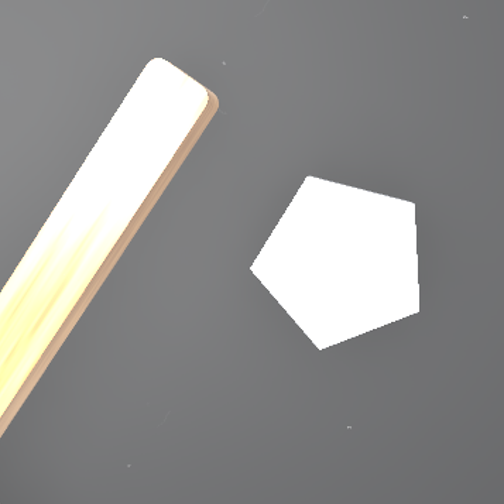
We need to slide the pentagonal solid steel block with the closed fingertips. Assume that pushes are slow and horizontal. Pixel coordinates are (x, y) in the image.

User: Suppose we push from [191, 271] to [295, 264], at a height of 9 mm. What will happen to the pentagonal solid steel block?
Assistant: It slides along with almost no turn.

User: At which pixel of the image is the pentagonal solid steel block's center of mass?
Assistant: [342, 259]

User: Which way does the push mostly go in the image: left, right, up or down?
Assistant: right
